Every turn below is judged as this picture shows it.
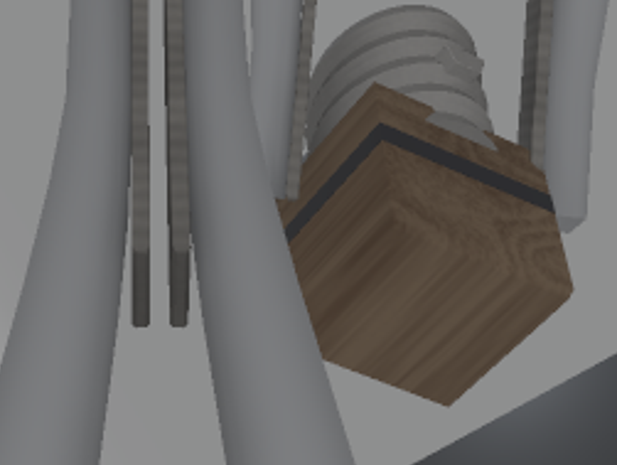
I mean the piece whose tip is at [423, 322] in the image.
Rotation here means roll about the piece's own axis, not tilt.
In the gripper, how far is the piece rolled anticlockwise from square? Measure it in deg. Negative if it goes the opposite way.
-27
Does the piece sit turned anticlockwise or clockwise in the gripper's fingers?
Clockwise
